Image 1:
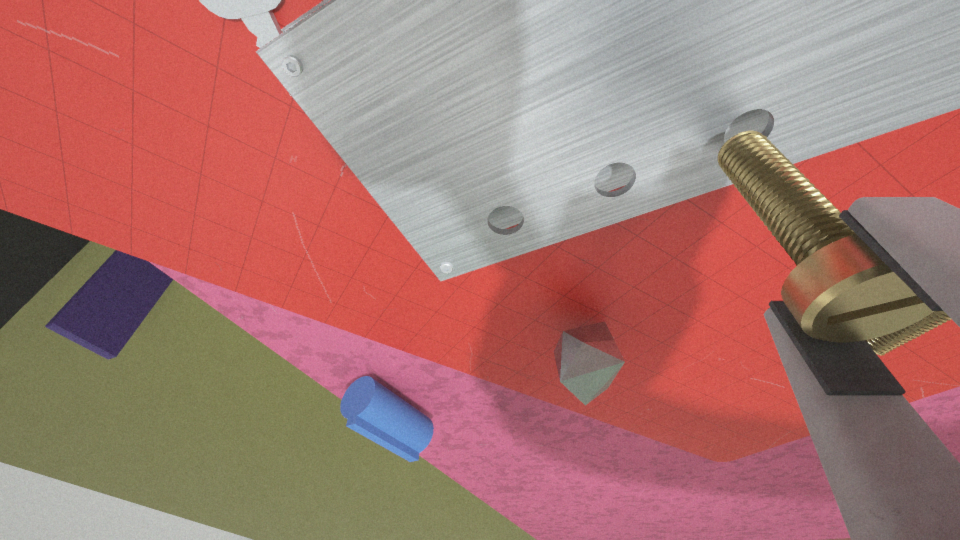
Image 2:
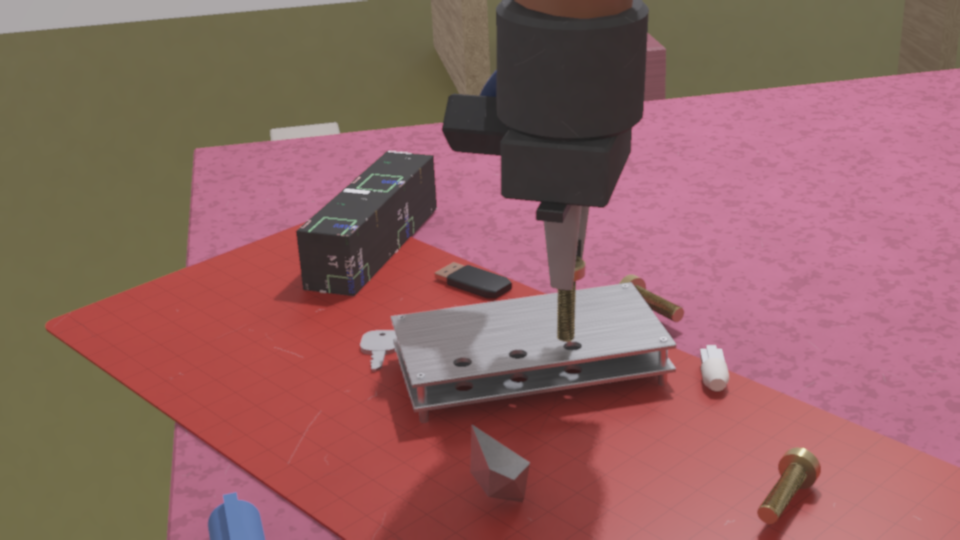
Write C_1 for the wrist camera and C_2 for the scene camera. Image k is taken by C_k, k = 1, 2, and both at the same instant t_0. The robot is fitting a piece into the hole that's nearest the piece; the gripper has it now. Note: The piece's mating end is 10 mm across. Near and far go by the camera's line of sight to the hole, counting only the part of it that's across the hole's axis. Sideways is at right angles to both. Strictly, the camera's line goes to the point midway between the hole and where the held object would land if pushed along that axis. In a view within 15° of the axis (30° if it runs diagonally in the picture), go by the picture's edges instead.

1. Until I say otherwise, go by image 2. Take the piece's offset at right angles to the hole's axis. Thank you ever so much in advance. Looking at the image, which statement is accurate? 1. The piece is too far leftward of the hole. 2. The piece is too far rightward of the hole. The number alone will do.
1
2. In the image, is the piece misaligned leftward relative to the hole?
Yes
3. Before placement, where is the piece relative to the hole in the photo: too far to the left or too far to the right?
It's too far to the left.
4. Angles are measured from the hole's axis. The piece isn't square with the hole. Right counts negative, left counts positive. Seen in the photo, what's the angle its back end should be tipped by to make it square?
2.1°
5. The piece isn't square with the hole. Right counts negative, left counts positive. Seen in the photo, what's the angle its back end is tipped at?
-2.1°
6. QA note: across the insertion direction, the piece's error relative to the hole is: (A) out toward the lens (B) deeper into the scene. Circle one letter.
A
